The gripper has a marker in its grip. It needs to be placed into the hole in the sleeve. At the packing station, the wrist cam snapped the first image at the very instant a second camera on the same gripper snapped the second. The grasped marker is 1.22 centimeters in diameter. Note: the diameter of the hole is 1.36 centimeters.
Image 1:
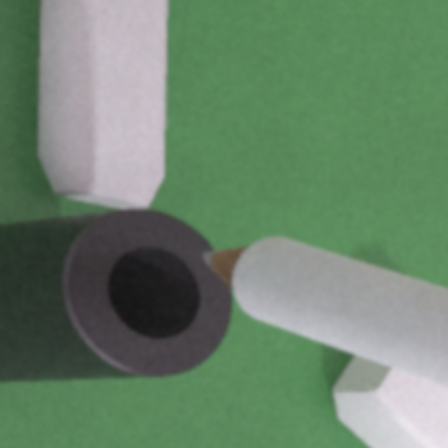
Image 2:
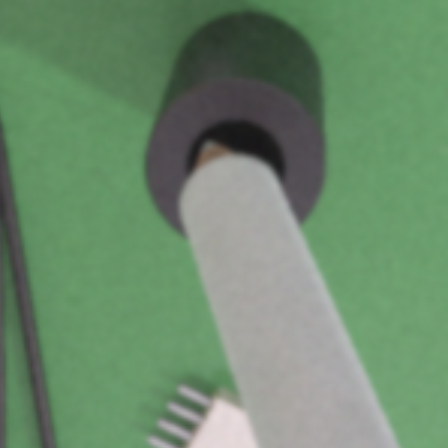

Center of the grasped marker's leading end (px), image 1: (206, 256)
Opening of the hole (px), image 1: (155, 293)
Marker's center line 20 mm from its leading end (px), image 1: (298, 287)
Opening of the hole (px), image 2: (235, 167)
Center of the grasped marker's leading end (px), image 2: (209, 146)
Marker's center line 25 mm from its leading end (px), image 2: (246, 242)
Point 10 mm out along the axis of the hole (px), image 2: (232, 191)
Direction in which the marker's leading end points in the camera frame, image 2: [-0.30, -0.36, 0.88]
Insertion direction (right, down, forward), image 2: [-0.08, -0.20, 0.98]
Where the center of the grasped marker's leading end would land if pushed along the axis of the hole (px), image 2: (212, 130)
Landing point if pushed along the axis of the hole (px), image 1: (173, 259)
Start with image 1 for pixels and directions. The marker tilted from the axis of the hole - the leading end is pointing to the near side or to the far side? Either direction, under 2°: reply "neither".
Far side
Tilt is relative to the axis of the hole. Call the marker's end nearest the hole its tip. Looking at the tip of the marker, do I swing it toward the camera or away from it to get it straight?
Toward
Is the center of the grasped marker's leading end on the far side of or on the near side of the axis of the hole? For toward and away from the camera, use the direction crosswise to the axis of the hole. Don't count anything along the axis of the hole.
Far side
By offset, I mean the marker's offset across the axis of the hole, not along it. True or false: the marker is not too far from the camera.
False
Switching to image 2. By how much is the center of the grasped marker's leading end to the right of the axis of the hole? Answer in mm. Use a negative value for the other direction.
-4
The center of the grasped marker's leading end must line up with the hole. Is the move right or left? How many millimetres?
4 mm right
